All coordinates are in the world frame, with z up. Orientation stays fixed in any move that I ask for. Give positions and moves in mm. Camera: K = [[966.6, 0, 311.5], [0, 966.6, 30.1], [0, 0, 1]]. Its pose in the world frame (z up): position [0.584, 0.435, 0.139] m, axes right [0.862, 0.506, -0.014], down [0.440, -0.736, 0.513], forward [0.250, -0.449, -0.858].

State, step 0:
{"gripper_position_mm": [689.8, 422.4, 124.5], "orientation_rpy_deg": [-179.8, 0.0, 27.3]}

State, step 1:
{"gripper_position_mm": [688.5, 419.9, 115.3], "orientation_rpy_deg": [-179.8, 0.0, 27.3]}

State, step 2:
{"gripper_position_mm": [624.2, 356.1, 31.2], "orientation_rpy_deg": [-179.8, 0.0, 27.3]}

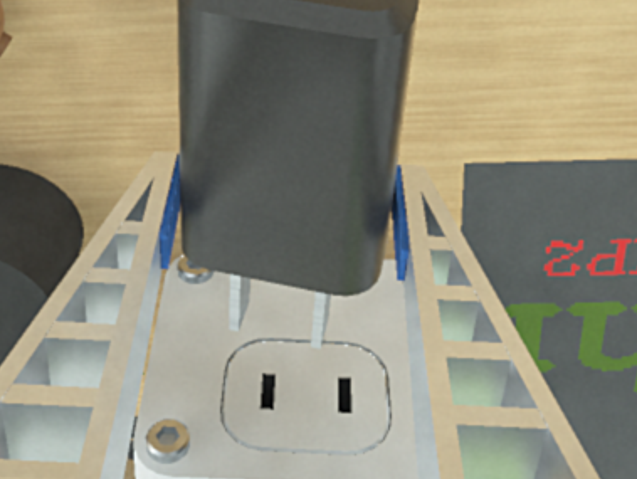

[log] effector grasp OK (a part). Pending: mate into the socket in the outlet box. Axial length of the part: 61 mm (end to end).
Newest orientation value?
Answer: [-179.8, 0.0, 27.3]

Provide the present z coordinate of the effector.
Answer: 31.2 mm
